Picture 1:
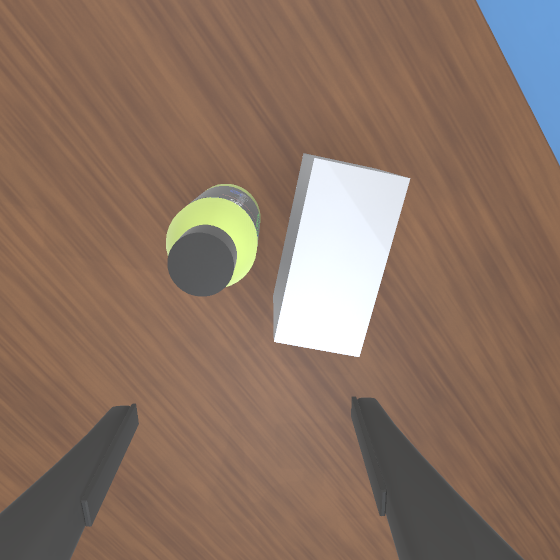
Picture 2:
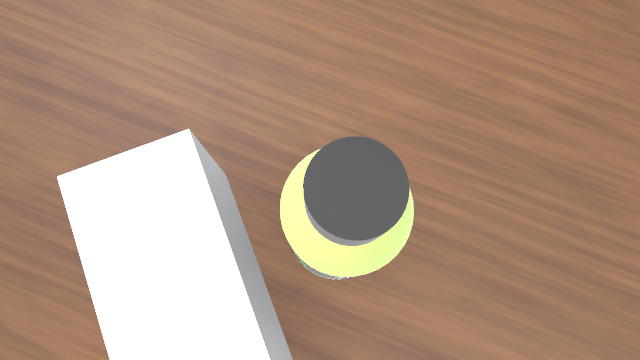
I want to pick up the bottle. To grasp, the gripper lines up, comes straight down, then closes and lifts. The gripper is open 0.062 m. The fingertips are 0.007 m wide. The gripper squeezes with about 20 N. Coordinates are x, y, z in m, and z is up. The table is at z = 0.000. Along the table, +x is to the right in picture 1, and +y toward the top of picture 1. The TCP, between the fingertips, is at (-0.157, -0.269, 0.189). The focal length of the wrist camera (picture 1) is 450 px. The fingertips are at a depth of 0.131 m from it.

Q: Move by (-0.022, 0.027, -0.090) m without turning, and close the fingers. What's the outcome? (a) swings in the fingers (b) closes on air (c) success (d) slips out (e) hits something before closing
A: c

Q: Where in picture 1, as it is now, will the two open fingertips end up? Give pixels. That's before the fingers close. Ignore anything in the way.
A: (139, 250) and (273, 246)

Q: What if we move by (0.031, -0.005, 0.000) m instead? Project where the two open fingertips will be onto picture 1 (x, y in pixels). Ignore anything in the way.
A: (244, 426) and (453, 419)

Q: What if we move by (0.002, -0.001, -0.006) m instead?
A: (151, 404) and (354, 397)

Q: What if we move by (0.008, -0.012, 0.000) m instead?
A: (169, 448) and (376, 441)

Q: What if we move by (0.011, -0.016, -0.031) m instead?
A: (195, 400) and (363, 394)

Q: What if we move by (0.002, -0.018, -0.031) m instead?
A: (171, 407) and (339, 402)

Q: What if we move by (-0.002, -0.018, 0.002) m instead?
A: (136, 469) and (344, 462)

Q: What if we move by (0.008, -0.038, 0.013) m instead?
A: (166, 554) and (381, 546)

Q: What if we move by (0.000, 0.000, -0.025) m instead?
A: (158, 371) and (338, 365)
